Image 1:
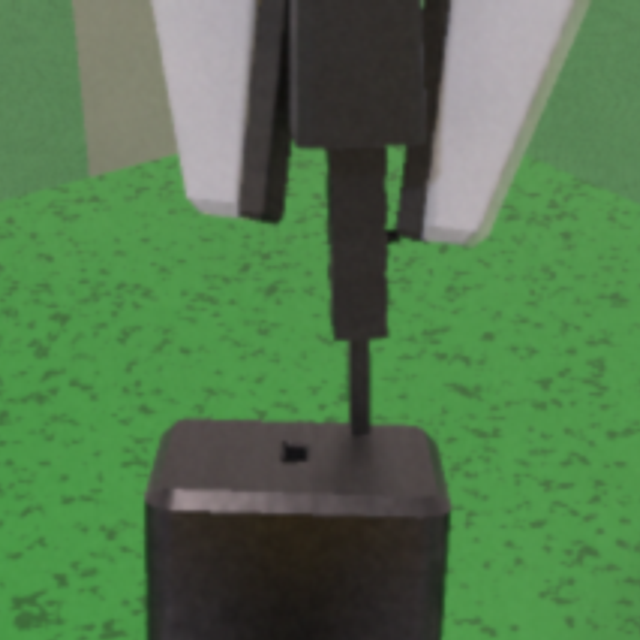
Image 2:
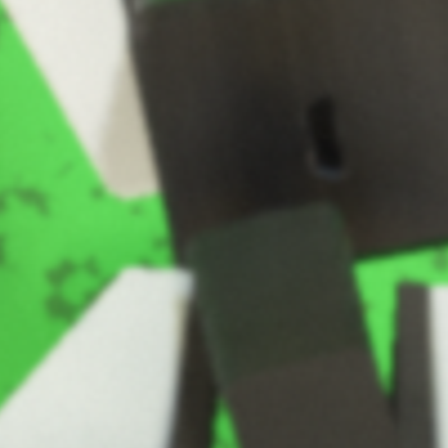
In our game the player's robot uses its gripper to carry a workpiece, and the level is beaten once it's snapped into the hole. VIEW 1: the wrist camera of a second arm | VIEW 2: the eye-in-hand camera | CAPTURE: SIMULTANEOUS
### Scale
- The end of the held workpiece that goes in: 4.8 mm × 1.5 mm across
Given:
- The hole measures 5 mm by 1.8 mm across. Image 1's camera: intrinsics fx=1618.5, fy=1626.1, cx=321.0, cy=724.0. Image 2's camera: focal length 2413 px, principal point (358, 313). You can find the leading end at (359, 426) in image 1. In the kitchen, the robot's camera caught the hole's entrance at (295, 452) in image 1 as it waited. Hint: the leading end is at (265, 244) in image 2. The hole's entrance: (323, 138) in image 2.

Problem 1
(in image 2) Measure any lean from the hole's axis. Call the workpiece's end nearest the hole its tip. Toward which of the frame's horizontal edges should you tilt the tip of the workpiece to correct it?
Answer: Toward the top edge
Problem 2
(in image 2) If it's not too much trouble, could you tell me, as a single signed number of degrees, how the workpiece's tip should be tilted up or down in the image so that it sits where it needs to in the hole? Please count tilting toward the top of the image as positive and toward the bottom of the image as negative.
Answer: +3°
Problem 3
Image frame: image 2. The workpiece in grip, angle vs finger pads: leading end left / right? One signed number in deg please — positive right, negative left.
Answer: -5
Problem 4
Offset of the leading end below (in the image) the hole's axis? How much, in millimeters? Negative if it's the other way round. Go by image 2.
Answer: 7
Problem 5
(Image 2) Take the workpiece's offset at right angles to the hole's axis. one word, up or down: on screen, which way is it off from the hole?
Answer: down
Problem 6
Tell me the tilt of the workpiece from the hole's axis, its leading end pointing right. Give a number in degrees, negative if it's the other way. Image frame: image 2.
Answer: -3
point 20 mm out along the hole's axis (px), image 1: (302, 171)
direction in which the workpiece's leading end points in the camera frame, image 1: [0.03, 0.87, 0.50]
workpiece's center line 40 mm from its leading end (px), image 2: (311, 420)
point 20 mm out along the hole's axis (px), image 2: (334, 221)
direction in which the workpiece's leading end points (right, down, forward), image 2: [-0.09, -0.24, 0.97]
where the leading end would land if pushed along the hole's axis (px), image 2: (265, 242)
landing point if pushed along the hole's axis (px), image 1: (359, 430)
